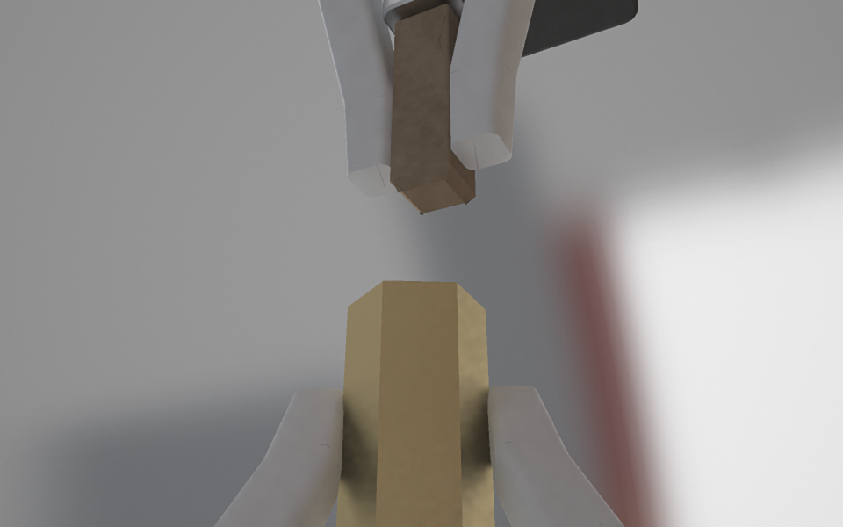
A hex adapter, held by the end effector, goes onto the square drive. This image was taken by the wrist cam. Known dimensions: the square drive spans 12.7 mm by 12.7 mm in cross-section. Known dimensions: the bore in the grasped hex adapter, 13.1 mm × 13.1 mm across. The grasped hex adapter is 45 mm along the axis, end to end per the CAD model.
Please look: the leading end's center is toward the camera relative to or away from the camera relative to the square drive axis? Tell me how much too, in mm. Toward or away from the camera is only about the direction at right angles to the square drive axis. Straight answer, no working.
away, 7 mm
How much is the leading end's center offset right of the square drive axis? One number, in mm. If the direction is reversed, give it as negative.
-3
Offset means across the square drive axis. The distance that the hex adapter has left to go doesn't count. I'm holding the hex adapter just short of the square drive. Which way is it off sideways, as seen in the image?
Left.
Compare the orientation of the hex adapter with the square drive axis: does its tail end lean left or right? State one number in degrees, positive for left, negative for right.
0
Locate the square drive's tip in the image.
(433, 197)
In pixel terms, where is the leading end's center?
(416, 306)
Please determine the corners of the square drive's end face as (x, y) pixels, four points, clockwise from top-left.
(395, 190), (446, 176), (470, 204), (421, 216)
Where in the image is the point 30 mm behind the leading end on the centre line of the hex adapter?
(416, 471)
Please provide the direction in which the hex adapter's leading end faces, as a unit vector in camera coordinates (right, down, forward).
[0.00, -0.89, 0.46]
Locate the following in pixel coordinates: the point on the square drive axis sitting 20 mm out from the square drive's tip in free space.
(433, 293)
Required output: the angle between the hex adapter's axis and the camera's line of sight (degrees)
66 degrees
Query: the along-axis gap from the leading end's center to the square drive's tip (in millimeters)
19 mm
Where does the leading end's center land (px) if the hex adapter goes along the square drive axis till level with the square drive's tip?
(417, 216)
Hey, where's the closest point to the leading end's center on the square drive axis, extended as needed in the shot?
(433, 290)
